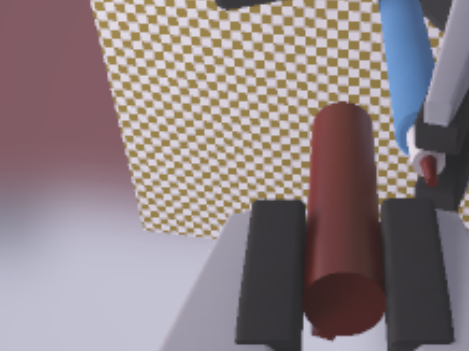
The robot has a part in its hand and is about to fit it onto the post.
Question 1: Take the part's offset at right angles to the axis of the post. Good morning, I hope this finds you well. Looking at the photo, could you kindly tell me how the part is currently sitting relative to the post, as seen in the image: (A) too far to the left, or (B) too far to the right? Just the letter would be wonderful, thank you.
A
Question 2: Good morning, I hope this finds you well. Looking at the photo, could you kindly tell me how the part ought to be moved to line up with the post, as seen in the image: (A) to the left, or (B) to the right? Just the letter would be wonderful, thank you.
B
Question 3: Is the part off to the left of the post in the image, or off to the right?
It's off to the left.
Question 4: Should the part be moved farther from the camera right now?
Yes
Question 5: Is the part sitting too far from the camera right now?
No
